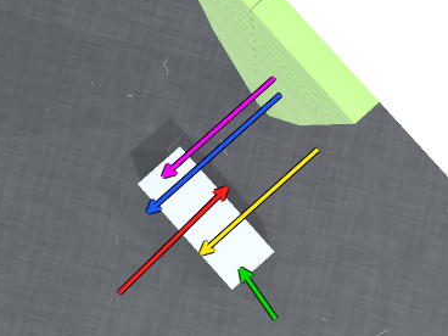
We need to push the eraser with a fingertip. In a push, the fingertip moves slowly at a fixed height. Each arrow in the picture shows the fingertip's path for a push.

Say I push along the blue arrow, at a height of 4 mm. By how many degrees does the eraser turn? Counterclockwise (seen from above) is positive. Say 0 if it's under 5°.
54
